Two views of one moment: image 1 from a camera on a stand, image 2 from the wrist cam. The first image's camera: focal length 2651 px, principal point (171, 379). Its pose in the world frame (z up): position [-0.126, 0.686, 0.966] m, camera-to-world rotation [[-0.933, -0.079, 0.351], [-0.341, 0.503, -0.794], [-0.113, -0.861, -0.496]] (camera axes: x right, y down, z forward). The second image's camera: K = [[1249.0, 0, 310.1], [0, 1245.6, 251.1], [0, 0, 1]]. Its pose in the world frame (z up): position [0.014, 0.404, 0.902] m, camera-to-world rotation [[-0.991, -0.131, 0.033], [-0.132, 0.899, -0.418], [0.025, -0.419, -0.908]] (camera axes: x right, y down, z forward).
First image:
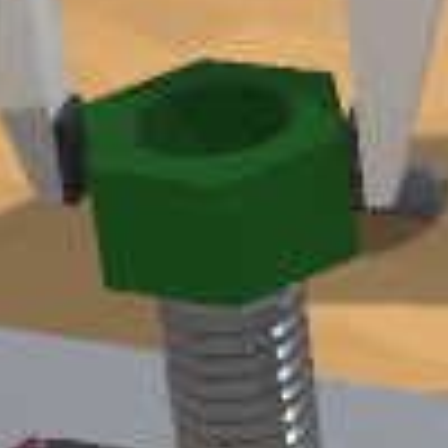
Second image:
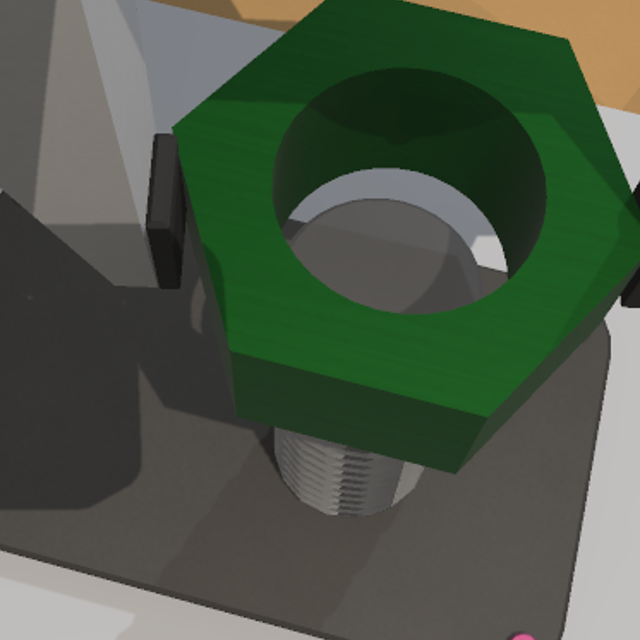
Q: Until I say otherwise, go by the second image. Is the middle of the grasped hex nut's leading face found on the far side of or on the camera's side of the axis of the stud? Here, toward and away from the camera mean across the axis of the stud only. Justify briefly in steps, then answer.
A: The second image: lower end at (389, 272), stud at (379, 288)
The first image: lower end at (226, 239), stud at (228, 272)
Let g be the gap along the axis, d the offset away from the second image's camera, and s the offset to the right in the second image
s ≈ 0.7 mm
In the second image it looks 1.8 mm out along the axis: 0.4 g + 0.92 d - 0.01 s = 1.8
In the first image it looks 5.0 mm out along the axis: 0.89 g + 0.42 d - 0.2 s = 5.0
Solving: g = 6.1 mm, d = -0.7 mm
=> camera's side
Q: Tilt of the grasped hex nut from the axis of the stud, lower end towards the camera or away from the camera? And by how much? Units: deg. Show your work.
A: If it were straight, the grasped hex nut would be seen about 24° from end-on
It's seen about 23° from end-on
Its top leans 24 - 23 = 1° towards the camera, so its lower end points away from the camera
=> 1° away
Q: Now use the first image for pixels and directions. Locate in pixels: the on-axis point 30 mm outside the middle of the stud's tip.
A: (207, 94)
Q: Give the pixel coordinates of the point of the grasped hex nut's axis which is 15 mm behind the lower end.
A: (216, 151)
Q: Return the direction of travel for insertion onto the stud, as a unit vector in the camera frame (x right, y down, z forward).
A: [0.11, 0.86, 0.50]
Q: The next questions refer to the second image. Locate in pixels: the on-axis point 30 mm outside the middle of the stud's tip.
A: (405, 154)
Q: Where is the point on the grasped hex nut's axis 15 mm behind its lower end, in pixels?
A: (403, 211)
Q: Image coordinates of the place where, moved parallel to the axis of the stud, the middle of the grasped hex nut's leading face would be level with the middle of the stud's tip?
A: (385, 295)
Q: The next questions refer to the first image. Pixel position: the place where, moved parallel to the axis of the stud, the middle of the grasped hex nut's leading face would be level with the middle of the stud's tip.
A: (230, 274)
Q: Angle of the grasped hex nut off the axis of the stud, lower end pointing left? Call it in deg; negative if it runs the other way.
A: 0
